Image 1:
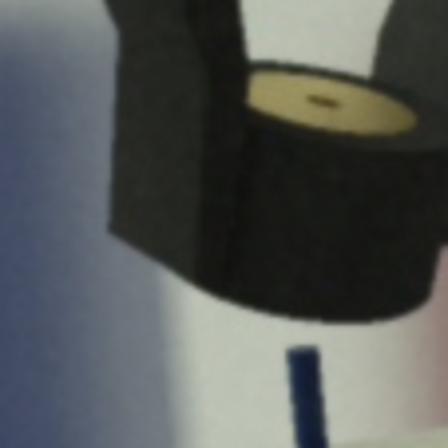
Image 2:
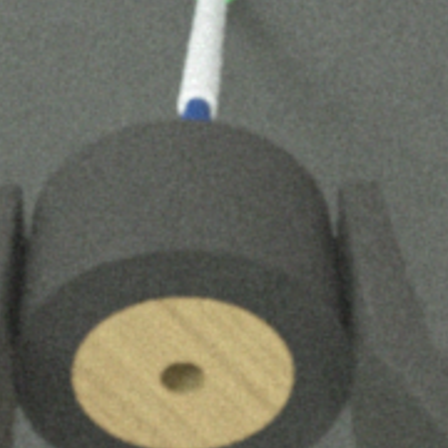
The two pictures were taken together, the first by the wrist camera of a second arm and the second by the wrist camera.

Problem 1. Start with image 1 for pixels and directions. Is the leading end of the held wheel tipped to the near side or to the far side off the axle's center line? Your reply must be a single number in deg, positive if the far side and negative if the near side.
12
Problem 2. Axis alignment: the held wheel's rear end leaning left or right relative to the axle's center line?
right
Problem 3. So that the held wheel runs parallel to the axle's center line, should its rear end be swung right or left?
left
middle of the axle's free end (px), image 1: [302, 348]
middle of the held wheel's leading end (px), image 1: [295, 270]
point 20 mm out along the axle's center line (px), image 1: [287, 192]
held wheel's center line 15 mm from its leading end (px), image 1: [315, 156]
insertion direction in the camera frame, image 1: [0.07, 0.96, 0.28]
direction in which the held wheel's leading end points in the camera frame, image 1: [-0.20, 0.88, 0.44]
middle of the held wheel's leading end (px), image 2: [181, 235]
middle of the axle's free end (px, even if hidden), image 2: [184, 202]
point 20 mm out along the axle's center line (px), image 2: [175, 270]
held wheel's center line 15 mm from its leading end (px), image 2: [182, 329]
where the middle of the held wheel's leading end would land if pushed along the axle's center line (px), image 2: [185, 203]
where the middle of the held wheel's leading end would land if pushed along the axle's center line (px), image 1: [303, 348]
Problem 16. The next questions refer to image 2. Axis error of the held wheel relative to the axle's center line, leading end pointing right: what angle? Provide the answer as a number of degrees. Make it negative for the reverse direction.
-6
